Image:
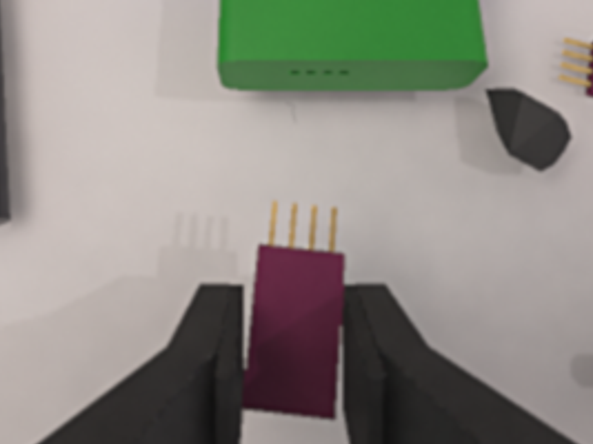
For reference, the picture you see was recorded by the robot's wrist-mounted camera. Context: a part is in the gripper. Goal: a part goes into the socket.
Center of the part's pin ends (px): (304, 204)
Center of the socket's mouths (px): (319, 72)
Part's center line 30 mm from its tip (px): (289, 395)
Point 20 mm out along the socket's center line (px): (322, 166)
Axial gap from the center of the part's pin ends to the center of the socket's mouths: 28.6 mm
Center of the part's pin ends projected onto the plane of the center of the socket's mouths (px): (301, 53)
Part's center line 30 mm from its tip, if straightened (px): (308, 399)
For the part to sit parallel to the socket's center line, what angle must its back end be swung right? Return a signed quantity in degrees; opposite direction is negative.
6
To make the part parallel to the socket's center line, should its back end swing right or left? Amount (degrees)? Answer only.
Right, 6°
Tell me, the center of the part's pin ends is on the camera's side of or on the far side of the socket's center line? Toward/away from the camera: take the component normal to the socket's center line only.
Camera's side
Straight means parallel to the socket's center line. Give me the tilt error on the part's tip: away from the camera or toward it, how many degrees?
Toward the camera, 4°
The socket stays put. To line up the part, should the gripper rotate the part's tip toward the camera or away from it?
Rotate the tip 4° away from the camera.
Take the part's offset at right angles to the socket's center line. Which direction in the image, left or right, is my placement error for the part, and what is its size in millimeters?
Left, 3.5 mm
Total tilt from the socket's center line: 7°
